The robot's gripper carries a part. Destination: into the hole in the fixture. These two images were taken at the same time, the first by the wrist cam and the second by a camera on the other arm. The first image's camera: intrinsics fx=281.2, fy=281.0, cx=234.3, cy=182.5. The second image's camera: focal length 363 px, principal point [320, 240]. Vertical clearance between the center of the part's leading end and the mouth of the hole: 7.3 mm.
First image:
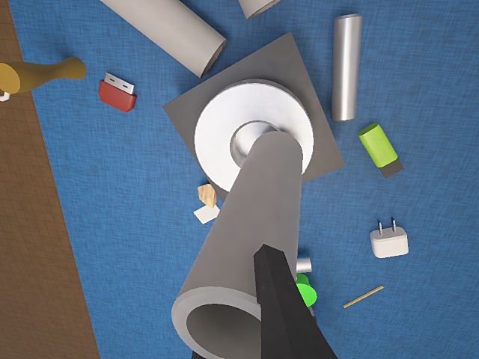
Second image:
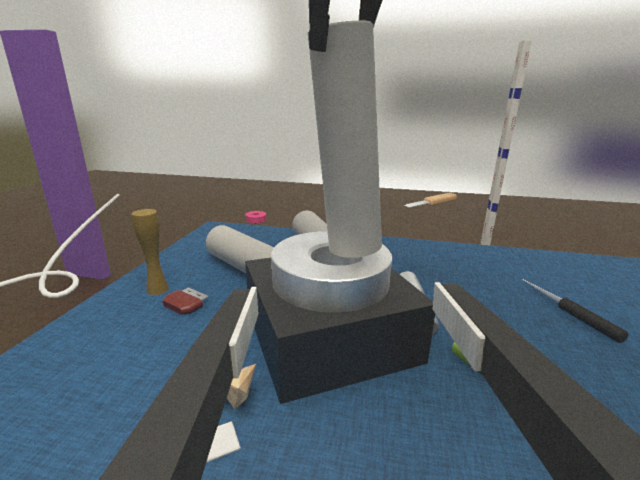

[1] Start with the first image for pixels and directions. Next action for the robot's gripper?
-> Swing the part's rear end 6.4° right, pivoting on its tip. Shift the part 12.9 mm left and 2.5 mm to the near side. Then push it straight in.
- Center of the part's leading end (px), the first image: [276, 156]
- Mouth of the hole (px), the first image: [257, 148]
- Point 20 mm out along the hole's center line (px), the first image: [256, 159]
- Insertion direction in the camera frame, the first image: [0.12, -0.45, 0.88]
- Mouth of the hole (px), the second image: [336, 253]
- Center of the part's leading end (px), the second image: [355, 246]
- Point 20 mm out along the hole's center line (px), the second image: [337, 226]
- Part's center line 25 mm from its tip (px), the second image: [352, 211]
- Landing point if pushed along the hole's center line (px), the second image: [354, 255]
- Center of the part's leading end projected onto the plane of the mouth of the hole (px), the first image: [276, 152]

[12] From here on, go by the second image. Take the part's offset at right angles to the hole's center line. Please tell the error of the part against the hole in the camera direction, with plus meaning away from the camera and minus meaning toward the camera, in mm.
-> -3.3 mm

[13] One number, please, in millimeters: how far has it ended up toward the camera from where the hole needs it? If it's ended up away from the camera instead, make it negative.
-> +3.3 mm
